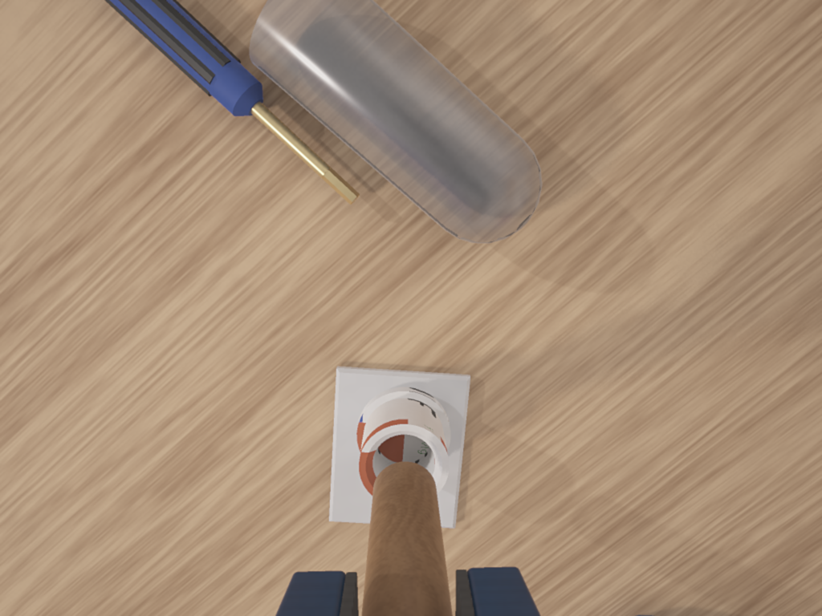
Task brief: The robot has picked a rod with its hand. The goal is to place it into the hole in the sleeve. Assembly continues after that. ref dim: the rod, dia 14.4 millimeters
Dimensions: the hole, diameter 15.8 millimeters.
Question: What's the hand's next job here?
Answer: It's lined up and straight, so slide it straight in.
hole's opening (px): (404, 466)
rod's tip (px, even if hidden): (404, 488)
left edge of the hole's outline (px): (372, 467)
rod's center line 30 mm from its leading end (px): (406, 584)
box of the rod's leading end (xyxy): [376, 462, 433, 514]
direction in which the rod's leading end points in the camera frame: [-0.02, -0.20, 0.98]
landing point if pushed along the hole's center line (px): (404, 467)
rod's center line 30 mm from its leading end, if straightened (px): (406, 582)
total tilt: 1°
